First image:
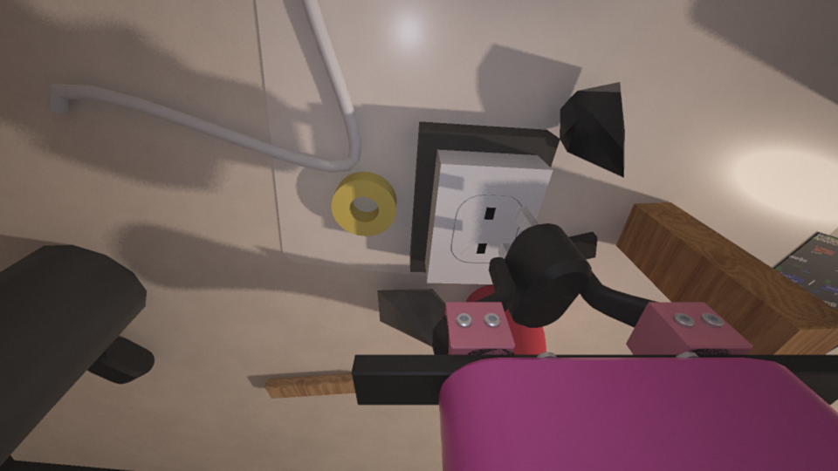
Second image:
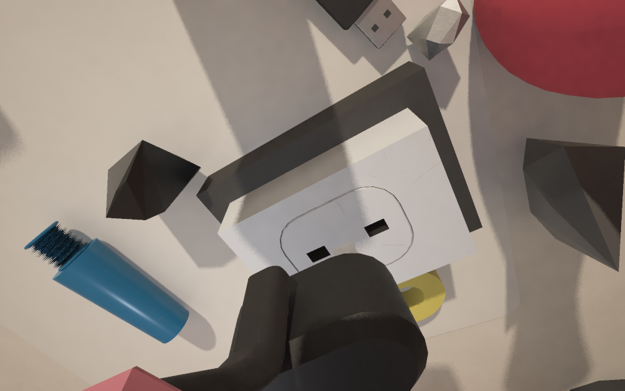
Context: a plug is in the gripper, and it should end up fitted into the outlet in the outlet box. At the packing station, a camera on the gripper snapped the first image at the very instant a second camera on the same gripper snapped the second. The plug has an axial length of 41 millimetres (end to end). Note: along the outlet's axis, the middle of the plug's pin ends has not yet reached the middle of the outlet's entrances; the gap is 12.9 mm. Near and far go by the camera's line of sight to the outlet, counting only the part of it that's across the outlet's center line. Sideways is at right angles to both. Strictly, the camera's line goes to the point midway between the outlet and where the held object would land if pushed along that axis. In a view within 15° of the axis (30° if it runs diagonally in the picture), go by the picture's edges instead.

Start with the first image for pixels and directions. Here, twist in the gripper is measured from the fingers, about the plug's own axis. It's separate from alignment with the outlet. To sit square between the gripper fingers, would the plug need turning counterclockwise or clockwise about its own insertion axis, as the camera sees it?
Counterclockwise
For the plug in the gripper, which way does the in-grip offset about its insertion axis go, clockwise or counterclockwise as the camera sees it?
clockwise
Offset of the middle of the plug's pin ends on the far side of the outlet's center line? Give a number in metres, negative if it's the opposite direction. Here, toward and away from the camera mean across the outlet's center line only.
-0.0044
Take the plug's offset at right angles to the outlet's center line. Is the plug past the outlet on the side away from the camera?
No
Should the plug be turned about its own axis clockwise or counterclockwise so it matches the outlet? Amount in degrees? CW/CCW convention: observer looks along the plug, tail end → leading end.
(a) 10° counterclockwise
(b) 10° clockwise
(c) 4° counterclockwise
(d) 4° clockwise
c
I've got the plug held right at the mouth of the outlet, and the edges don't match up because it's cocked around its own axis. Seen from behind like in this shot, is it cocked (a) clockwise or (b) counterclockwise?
a
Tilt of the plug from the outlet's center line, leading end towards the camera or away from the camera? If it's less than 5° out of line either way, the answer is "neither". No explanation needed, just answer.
towards
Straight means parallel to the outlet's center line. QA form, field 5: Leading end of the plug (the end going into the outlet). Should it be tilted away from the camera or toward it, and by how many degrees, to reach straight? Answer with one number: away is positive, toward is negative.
10°
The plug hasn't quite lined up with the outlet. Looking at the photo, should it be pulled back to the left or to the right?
It should be pulled back to the left.
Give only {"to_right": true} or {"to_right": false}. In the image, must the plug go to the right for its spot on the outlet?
{"to_right": false}
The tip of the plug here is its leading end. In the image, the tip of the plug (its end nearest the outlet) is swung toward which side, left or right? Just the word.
left
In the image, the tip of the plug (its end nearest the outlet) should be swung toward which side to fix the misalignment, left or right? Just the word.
right
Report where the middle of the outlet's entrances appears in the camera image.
[485, 231]
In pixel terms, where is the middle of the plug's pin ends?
[510, 230]
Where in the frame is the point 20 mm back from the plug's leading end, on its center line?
[528, 261]
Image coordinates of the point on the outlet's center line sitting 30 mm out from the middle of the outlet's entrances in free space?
[500, 269]
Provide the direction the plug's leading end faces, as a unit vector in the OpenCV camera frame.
[-0.16, -0.66, 0.73]
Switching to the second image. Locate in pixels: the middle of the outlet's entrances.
[346, 241]
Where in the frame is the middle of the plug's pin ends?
[311, 265]
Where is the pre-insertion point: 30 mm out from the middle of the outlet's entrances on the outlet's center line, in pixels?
[360, 315]
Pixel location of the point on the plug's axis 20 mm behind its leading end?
[316, 311]
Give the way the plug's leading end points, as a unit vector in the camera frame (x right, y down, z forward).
[-0.06, -0.34, 0.94]
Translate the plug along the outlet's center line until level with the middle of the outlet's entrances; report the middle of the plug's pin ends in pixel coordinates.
[311, 238]
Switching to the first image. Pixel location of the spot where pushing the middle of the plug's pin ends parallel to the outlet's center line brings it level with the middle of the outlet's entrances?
[503, 216]
